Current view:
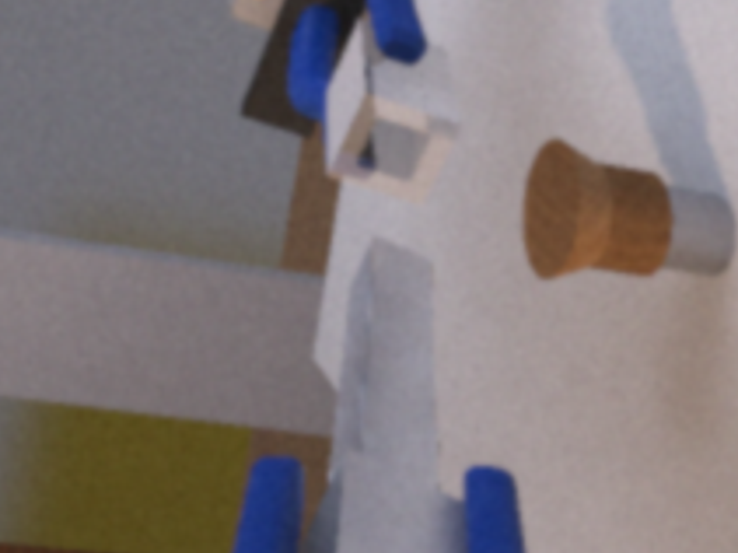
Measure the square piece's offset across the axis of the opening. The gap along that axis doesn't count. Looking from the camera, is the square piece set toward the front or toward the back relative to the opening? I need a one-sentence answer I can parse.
It is set toward the back.

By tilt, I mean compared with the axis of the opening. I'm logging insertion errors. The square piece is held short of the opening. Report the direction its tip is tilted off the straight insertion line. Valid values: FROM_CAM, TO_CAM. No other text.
FROM_CAM

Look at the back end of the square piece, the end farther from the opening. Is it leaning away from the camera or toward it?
Toward it

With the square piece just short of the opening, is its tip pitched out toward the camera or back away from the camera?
Back away from the camera

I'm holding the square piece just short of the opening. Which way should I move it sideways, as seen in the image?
Right.

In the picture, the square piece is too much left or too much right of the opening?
Too much left

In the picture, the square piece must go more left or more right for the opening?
More right

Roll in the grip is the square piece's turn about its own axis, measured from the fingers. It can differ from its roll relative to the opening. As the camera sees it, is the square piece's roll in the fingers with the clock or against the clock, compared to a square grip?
with the clock

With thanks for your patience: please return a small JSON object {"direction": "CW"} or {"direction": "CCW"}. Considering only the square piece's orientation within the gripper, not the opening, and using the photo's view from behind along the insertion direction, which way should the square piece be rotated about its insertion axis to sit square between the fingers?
{"direction": "CCW"}

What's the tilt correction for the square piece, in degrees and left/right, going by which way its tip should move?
3° left
